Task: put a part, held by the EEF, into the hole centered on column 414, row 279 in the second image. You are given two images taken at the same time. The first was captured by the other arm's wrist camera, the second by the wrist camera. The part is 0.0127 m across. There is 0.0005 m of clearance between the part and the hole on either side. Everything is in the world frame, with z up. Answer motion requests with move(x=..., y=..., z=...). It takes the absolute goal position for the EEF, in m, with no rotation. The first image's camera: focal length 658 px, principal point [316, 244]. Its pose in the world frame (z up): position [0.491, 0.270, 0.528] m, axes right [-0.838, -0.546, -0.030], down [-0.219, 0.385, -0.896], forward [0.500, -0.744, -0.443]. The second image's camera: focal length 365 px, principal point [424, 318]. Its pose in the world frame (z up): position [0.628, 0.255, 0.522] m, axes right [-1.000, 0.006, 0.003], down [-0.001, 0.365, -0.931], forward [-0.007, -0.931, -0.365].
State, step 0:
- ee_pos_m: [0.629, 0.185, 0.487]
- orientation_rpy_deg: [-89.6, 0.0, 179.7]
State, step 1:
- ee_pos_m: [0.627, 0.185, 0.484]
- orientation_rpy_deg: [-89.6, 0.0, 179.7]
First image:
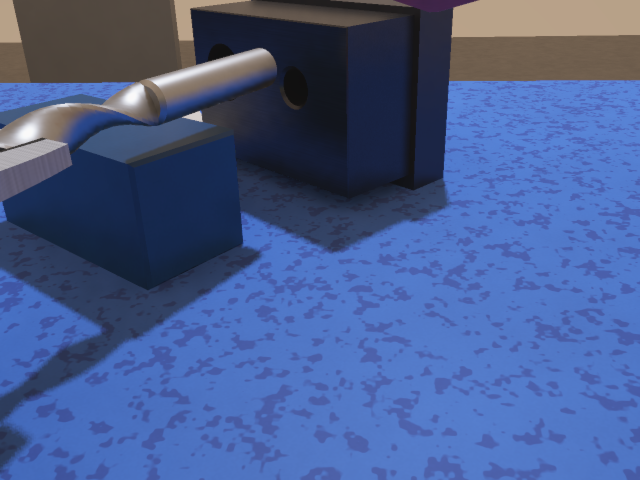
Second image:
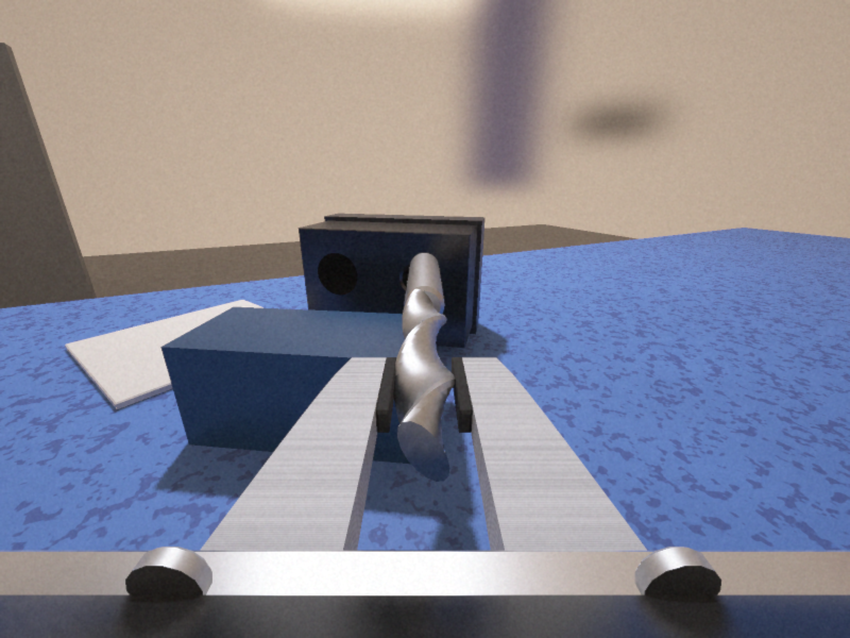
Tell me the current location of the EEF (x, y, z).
[0.627, 0.185, 0.484]
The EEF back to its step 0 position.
move(x=0.629, y=0.185, z=0.487)
